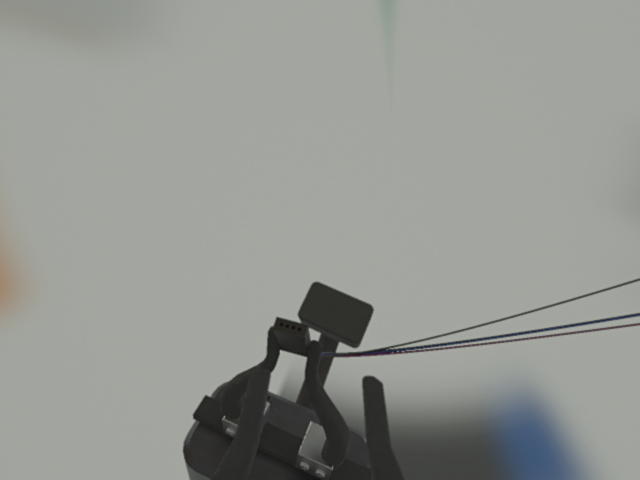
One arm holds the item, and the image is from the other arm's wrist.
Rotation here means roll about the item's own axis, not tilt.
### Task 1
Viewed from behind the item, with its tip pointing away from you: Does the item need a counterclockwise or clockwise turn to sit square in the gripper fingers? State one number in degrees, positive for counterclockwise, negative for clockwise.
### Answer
7

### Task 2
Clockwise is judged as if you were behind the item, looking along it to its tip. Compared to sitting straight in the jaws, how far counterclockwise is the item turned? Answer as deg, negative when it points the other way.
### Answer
-7
